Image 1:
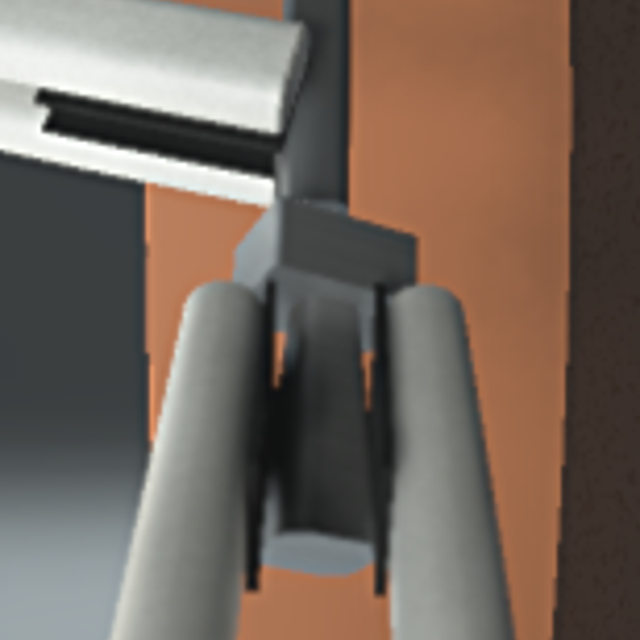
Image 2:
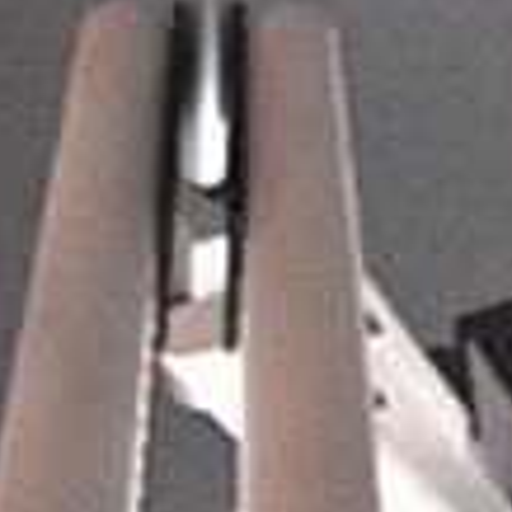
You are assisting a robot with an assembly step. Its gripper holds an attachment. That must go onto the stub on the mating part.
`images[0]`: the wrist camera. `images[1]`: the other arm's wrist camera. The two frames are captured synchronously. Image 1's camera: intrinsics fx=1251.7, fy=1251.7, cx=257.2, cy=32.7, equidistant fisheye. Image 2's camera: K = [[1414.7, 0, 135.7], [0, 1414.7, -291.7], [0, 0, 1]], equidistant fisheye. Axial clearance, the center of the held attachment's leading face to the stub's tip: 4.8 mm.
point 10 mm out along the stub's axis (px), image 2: [201, 216]
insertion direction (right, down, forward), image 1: [0.05, -0.72, 0.69]
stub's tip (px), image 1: [310, 211]
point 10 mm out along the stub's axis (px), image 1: [308, 290]
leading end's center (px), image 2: [216, 170]
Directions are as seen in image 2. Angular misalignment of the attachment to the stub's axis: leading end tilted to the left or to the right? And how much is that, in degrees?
0°
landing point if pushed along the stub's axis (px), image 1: [326, 205]
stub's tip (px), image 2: [203, 149]
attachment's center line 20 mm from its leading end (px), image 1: [320, 414]
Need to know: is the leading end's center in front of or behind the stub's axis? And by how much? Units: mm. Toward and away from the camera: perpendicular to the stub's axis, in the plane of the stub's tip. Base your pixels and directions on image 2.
behind, 1.7 mm
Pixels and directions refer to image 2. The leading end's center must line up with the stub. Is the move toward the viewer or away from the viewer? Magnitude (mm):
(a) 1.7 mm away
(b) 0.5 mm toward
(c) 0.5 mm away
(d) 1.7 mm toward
d
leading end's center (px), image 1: [325, 242]
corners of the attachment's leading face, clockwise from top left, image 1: [278, 192], [419, 234], [367, 287], [232, 250]
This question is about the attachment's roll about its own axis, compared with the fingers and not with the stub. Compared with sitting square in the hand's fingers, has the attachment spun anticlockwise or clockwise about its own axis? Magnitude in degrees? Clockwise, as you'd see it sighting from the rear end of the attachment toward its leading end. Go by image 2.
clockwise, 26°
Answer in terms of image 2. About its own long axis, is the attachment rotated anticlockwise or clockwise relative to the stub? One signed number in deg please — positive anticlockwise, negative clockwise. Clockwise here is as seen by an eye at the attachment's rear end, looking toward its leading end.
-26
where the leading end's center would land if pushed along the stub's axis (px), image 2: [217, 137]
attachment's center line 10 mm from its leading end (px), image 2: [212, 234]
